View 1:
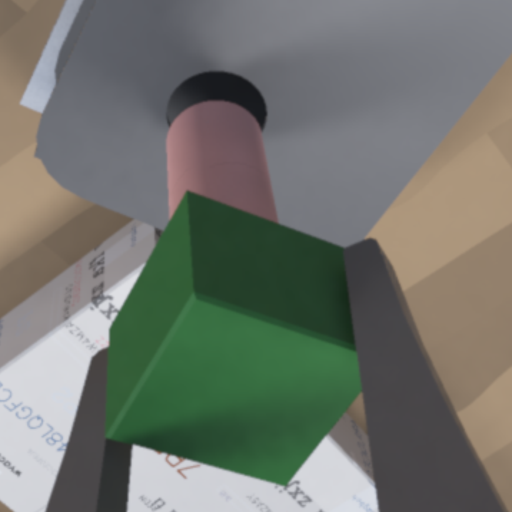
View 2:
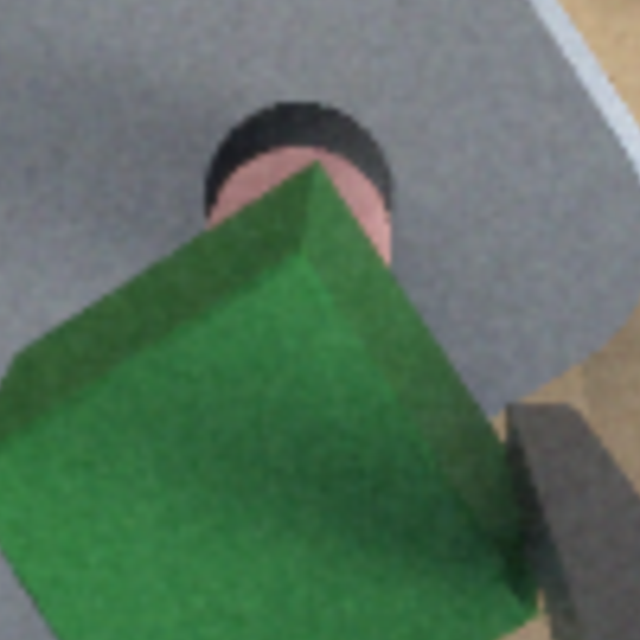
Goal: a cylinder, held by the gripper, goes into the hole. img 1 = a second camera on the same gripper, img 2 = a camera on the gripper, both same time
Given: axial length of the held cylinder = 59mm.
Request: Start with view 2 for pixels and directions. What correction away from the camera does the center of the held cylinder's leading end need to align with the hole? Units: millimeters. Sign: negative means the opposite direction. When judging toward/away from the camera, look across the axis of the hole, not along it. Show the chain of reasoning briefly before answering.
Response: View 2: tip at (300, 233), hole at (299, 196)
View 1: tip at (214, 138), hole at (216, 114)
Let g be the gap along the axis, d the offset away from view 2's camera, and s the offset to the right in view 2
s ≈ -0.1 mm
In view 2 it looks 3.2 mm out along the axis: 0.29 g + 0.96 d = 3.2
In view 1 it looks 4.0 mm out along the axis: 0.54 g - 0.69 d + 0.48 s = 4.0
Solving: g = 8.5 mm, d = 0.8 mm
Answer: -0.8

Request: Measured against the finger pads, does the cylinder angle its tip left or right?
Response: Right
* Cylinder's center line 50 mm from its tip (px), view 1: (237, 346)
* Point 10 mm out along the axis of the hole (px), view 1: (216, 147)
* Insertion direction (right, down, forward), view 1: [0.02, -0.62, 0.79]
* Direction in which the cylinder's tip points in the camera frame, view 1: [-0.06, -0.59, 0.81]
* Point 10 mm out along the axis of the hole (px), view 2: (301, 229)
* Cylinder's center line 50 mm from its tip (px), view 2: (253, 478)
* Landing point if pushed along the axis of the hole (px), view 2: (298, 204)
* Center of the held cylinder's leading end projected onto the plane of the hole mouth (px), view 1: (214, 111)
